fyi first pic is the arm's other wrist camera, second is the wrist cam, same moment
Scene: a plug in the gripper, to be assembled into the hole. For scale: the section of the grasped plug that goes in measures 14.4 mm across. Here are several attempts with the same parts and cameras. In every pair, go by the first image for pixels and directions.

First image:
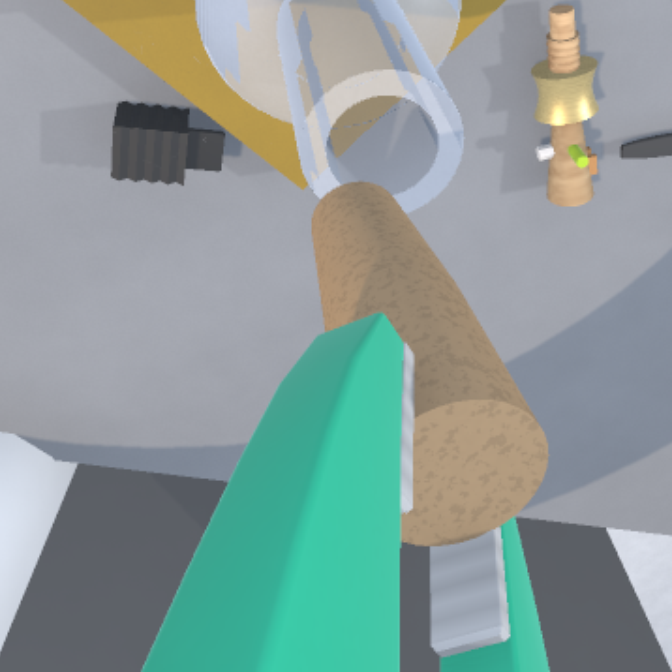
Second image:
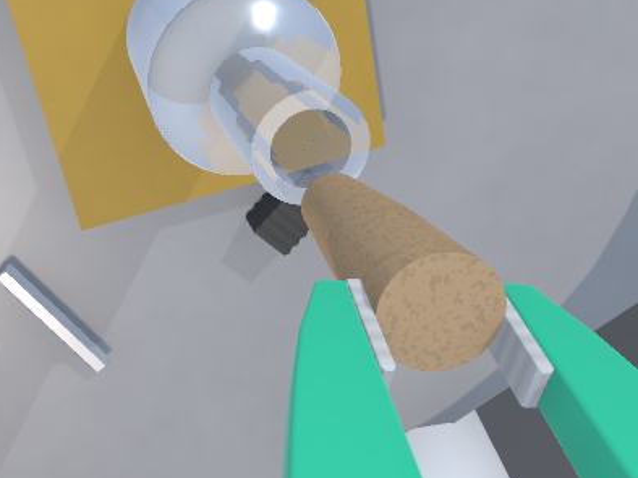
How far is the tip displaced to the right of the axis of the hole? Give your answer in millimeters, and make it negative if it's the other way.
-6.0
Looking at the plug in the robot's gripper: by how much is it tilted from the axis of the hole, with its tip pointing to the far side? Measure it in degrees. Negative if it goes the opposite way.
3
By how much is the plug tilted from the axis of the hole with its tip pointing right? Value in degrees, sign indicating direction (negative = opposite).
-4

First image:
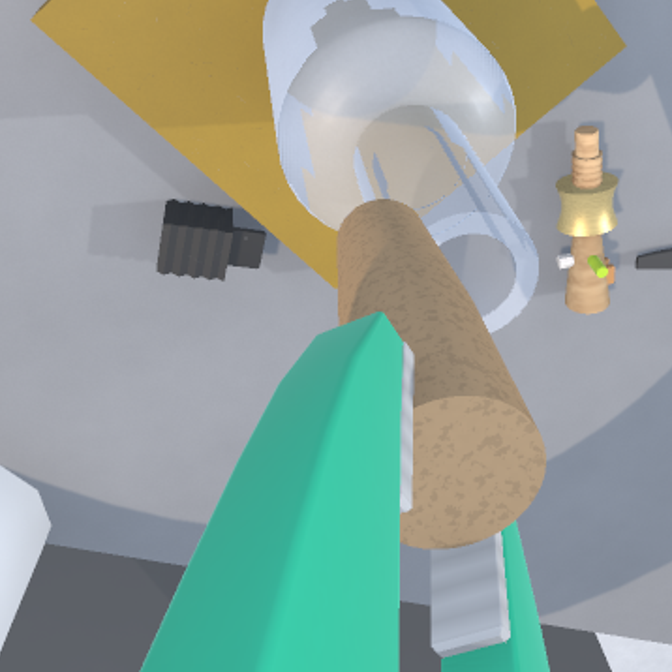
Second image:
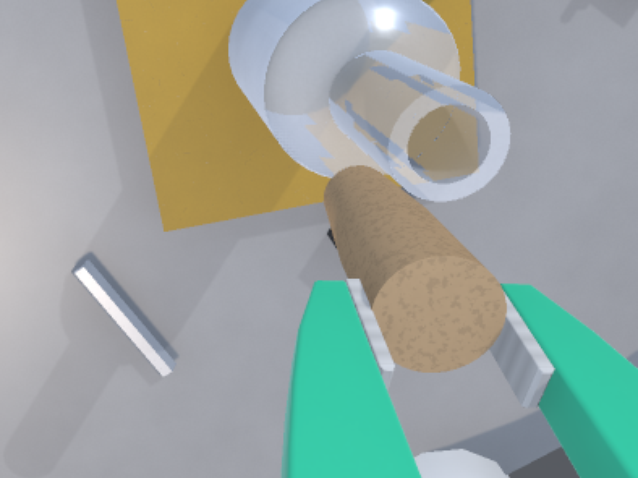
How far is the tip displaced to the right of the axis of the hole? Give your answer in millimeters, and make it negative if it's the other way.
-8.7
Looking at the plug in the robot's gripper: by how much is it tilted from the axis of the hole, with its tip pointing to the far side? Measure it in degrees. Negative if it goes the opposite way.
3
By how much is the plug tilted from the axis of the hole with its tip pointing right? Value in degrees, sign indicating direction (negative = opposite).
0

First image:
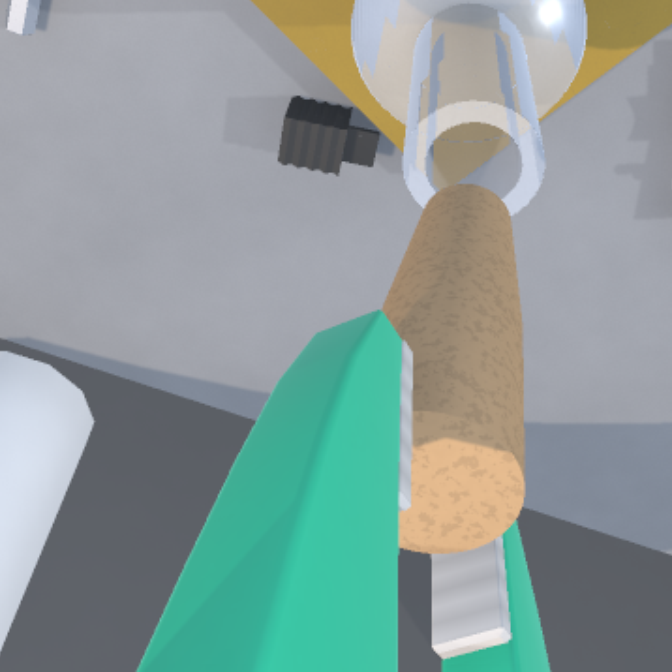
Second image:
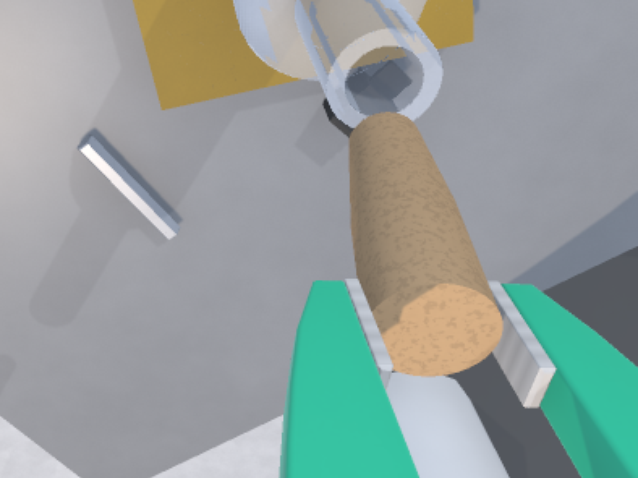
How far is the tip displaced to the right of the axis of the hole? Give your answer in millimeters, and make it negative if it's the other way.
-1.3
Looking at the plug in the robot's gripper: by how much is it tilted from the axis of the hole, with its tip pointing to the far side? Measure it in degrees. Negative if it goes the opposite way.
4
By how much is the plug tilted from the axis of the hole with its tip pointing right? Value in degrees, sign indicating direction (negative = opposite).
5

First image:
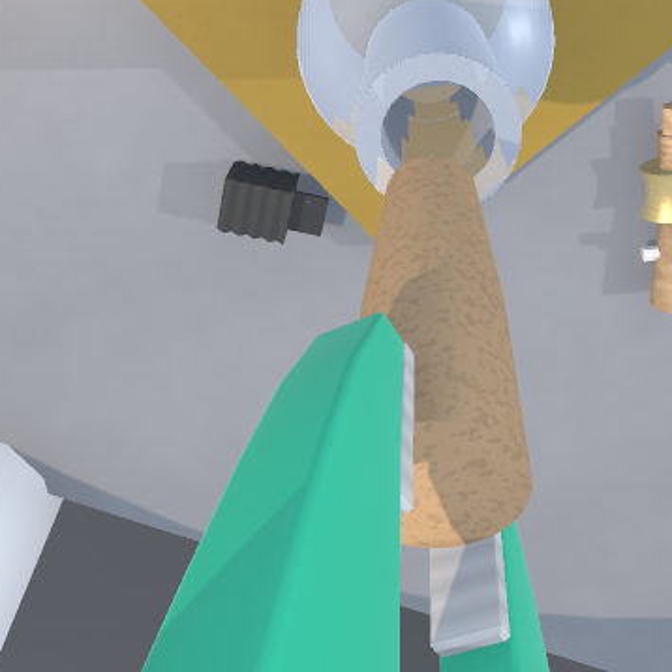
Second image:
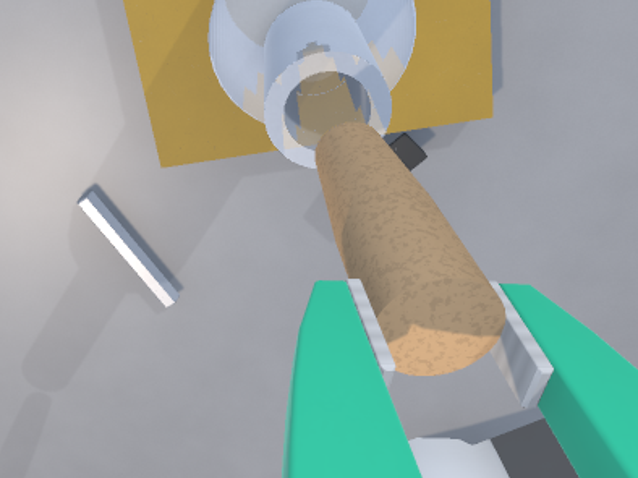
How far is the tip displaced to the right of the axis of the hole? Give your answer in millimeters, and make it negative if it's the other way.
-1.7
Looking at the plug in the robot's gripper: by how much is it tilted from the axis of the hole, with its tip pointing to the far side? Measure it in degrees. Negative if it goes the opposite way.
-10
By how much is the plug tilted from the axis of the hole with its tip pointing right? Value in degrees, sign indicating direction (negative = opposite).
3
